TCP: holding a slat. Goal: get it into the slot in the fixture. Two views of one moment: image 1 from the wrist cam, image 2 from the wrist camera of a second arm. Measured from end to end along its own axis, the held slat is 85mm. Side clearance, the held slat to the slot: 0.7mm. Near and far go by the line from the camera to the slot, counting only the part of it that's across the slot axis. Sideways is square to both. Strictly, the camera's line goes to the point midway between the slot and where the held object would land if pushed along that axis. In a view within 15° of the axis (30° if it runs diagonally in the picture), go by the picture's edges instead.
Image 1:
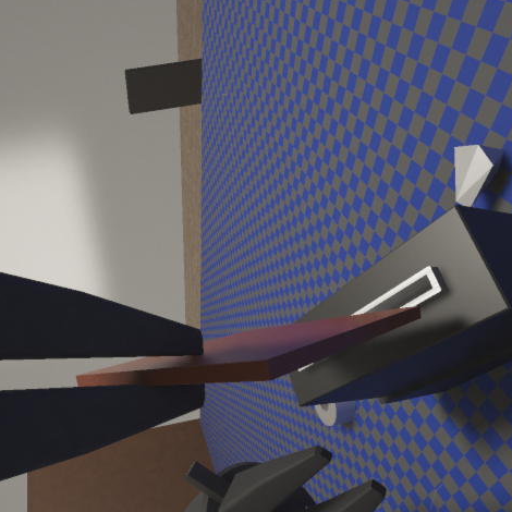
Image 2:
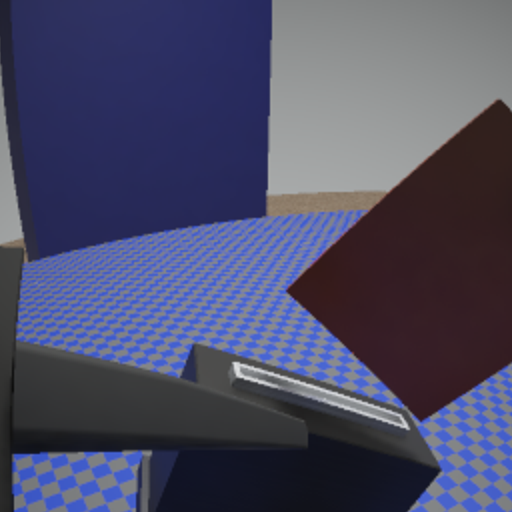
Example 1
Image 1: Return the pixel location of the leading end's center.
(322, 324)
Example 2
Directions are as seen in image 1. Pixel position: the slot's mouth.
(353, 327)
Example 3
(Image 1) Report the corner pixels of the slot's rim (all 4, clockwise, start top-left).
(296, 354), (426, 274), (433, 288), (300, 365)
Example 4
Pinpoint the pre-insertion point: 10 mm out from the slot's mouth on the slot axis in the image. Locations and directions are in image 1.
(334, 327)
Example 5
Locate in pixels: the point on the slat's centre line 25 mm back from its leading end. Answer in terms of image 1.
(286, 336)
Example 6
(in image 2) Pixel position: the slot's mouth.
(328, 396)
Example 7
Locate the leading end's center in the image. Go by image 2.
(358, 356)
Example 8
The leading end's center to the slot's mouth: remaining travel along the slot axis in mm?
17 mm
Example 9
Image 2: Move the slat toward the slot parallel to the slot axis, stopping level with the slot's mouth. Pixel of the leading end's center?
(333, 398)
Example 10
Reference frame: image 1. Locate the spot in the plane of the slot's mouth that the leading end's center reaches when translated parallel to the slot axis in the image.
(357, 324)
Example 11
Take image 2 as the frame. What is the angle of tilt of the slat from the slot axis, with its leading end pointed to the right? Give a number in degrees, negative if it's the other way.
-19
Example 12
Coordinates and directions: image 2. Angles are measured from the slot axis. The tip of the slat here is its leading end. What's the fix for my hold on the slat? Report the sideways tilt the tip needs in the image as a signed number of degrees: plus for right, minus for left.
19°
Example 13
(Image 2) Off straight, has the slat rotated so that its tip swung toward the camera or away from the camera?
Away from the camera
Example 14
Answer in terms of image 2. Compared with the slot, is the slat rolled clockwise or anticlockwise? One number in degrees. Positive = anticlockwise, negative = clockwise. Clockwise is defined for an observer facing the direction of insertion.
-21
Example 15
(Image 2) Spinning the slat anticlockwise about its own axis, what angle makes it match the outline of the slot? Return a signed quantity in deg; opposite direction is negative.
21
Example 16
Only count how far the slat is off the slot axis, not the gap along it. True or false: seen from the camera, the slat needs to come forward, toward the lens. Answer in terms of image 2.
True
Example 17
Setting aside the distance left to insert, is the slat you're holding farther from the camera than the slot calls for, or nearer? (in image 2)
Farther
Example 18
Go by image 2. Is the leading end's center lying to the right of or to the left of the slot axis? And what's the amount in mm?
2 mm right
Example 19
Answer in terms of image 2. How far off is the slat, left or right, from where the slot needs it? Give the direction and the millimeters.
2 mm right
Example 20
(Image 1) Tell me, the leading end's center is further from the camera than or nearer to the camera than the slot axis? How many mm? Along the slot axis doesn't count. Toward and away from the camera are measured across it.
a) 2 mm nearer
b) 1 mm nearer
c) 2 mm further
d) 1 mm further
a
